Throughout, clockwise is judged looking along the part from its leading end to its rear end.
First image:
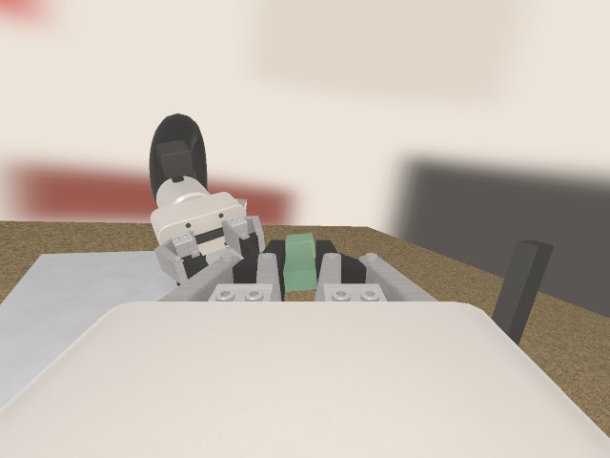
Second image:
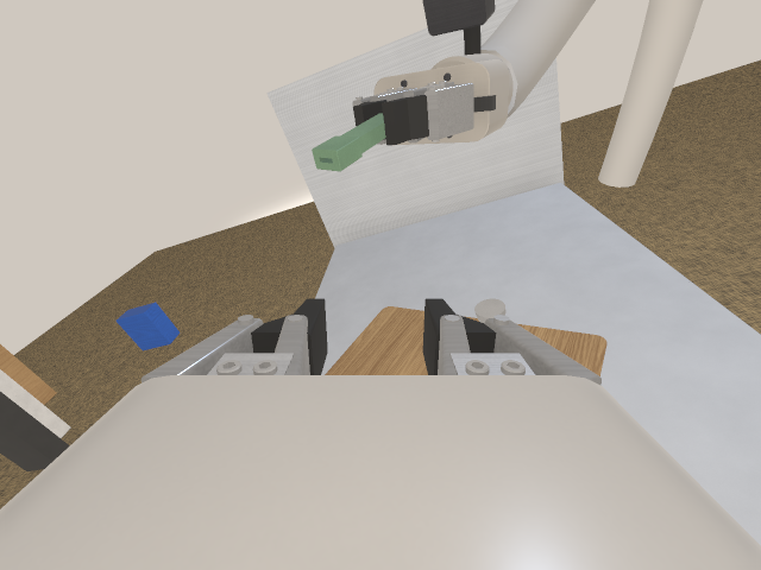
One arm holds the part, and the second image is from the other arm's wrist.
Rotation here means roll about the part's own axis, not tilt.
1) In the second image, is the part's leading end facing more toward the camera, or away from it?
toward
